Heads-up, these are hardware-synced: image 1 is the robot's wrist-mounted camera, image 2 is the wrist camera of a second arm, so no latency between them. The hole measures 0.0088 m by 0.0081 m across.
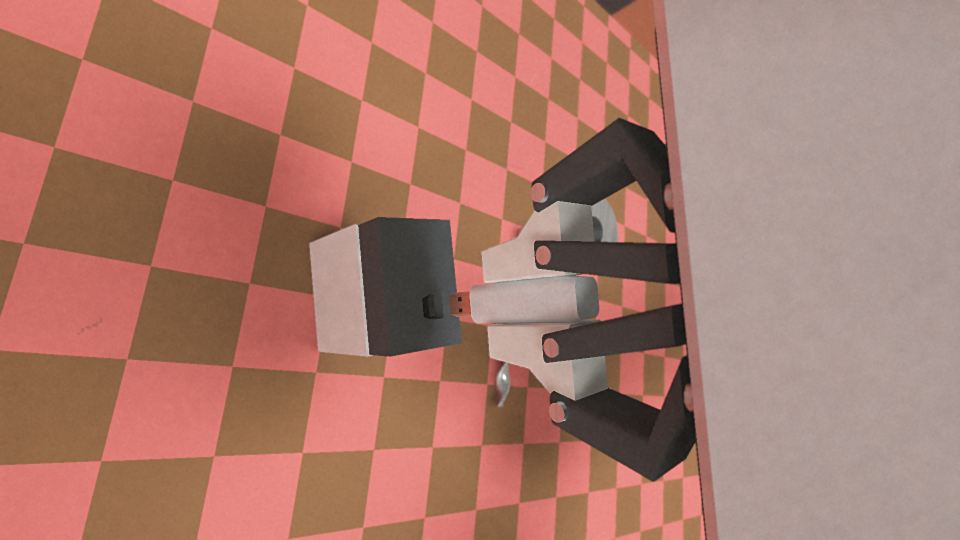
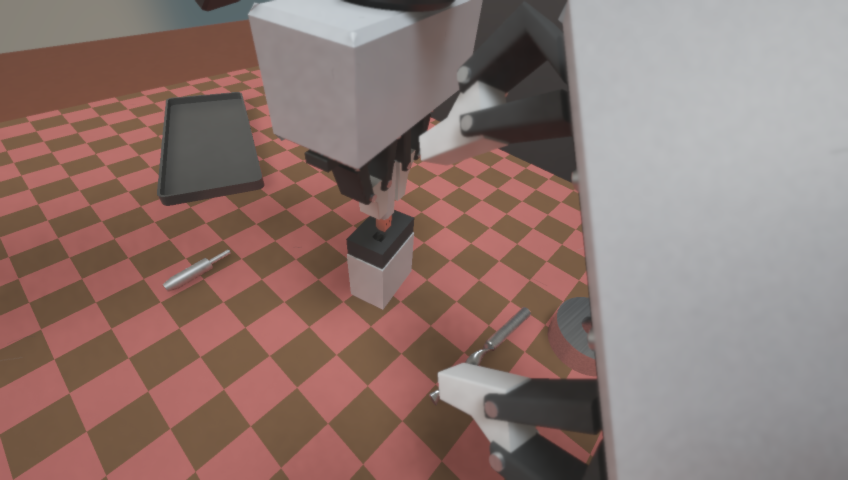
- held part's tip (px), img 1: [457, 304]
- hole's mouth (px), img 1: [432, 306]
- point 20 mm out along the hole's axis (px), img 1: [469, 304]
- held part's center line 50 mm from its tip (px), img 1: [587, 297]
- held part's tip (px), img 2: [383, 226]
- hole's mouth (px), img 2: [379, 236]
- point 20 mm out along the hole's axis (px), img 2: [379, 213]
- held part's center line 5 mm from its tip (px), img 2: [383, 221]
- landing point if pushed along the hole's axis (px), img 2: [383, 237]
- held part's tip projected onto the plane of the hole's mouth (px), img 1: [439, 305]
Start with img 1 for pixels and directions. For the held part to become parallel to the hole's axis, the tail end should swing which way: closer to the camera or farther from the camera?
closer
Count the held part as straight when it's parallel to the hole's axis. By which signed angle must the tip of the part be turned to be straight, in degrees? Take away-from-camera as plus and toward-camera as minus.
+2.2°
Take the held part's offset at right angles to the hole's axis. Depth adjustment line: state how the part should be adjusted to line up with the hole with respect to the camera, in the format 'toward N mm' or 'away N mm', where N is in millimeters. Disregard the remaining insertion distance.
toward 2.9 mm
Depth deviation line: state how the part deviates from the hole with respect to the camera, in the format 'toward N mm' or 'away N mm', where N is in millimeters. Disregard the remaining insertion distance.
away 2.9 mm
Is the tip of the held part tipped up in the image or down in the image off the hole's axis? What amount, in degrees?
up, 0.6 degrees
